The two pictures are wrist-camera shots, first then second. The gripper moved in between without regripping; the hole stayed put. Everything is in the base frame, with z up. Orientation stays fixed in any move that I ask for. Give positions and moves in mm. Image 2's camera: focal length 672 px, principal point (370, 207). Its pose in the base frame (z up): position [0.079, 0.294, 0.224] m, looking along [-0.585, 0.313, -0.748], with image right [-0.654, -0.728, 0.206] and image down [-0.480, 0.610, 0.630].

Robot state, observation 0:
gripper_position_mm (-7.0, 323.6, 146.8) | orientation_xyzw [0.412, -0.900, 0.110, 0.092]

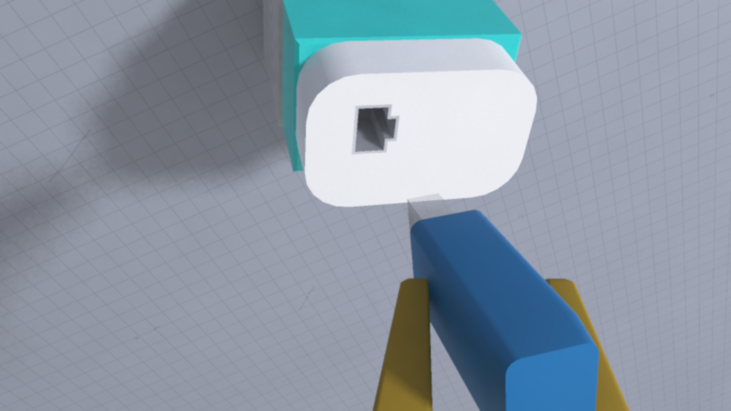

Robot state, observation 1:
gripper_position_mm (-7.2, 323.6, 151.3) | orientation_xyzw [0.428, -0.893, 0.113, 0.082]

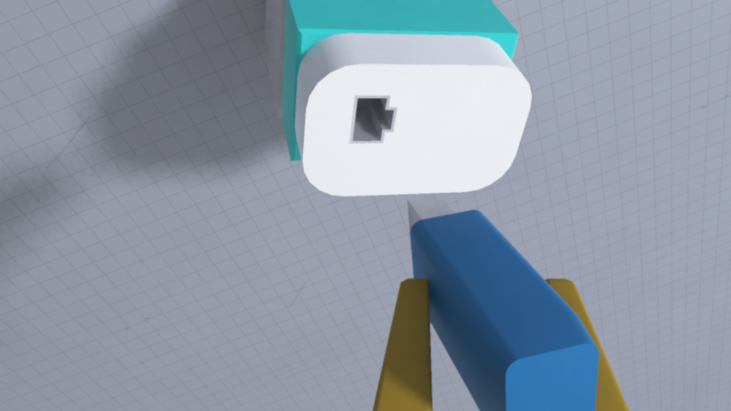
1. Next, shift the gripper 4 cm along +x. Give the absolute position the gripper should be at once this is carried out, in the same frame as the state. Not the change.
(32.8, 323.6, 151.3)
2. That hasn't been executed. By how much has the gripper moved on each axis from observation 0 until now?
(-0.2, 0.0, 4.5)
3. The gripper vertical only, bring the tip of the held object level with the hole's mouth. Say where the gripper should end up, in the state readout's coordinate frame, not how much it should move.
(-7.2, 323.6, 113.2)
